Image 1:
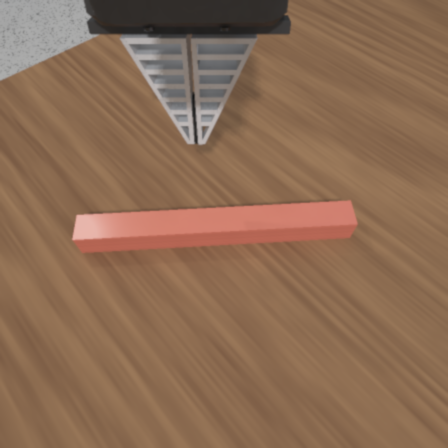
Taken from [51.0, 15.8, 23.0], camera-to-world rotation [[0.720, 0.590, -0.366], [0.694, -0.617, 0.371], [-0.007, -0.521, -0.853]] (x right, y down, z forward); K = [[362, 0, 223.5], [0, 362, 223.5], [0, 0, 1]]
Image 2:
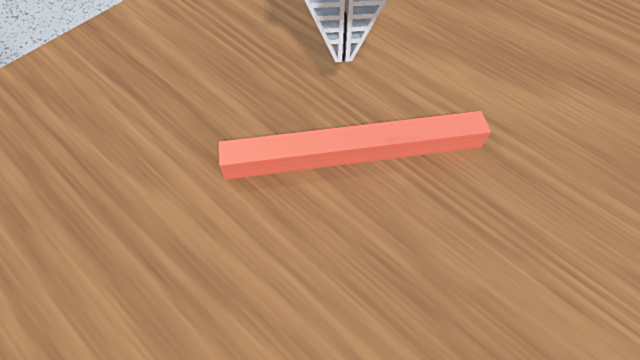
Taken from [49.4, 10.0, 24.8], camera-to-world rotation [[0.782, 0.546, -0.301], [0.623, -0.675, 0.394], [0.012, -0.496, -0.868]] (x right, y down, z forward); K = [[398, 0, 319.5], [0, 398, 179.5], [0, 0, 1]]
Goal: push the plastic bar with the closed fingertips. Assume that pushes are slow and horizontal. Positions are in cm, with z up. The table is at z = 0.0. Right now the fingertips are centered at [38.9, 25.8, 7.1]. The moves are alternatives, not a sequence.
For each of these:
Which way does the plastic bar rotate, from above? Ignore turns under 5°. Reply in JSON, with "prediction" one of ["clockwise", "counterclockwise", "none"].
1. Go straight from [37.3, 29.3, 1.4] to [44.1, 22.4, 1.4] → {"prediction": "clockwise"}
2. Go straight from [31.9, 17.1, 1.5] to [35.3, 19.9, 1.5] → {"prediction": "none"}
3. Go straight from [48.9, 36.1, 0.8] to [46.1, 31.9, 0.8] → {"prediction": "none"}
